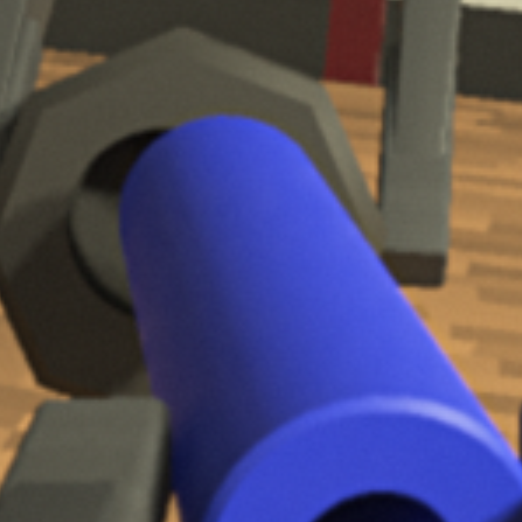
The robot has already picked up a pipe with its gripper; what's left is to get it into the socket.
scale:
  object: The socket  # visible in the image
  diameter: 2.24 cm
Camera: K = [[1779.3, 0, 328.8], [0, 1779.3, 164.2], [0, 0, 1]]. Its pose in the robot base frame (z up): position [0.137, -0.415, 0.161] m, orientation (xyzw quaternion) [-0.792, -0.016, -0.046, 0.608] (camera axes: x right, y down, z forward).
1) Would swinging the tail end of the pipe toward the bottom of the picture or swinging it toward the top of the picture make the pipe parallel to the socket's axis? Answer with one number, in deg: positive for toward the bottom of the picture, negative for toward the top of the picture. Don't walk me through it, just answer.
-8
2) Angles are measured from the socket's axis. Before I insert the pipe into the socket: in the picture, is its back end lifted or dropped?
Dropped
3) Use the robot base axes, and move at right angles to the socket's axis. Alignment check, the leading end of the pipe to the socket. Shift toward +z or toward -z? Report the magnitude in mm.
-z, 2.9 mm
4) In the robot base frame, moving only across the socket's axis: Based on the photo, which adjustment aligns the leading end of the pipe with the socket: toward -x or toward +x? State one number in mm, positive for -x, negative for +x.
+6.4
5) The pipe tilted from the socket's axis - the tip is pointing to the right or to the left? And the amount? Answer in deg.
Left, 7 degrees
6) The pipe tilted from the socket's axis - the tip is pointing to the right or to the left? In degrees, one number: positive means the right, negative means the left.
-7
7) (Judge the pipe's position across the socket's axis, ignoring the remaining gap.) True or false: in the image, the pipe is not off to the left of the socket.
True
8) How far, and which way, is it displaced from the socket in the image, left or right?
6.6 mm right
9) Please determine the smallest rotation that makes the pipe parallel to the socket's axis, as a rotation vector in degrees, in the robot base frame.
[-8, -1, -8]
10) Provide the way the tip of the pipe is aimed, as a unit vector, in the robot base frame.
[-0.13, 0.99, -0.04]
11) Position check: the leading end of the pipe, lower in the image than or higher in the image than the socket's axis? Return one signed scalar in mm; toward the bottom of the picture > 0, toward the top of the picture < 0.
-2.4
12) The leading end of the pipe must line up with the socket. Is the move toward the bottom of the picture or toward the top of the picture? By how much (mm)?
Down, 2.4 mm
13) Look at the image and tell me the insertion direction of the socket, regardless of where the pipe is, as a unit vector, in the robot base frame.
[0.00, 0.98, -0.18]
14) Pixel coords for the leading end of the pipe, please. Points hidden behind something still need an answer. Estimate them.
(222, 217)
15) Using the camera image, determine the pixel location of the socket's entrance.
(165, 225)
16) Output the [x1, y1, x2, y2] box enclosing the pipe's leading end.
[118, 116, 323, 316]
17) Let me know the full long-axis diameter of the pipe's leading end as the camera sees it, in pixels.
207 px
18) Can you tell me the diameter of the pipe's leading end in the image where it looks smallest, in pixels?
197 px
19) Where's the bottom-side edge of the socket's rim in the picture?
(166, 323)
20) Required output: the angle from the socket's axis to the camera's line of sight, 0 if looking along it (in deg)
7 degrees
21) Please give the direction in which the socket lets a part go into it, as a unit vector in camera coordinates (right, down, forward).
[-0.05, -0.08, 1.00]
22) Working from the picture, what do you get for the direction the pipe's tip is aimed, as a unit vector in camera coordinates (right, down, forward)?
[-0.17, -0.23, 0.96]
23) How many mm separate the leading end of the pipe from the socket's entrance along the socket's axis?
Hard to tell from nearly end-on: roughly 11 to 32 mm. A side view would settle it.
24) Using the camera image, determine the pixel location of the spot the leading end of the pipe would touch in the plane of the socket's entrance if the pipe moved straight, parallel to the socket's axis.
(224, 204)
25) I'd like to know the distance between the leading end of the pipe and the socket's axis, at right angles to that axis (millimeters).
7.0 mm
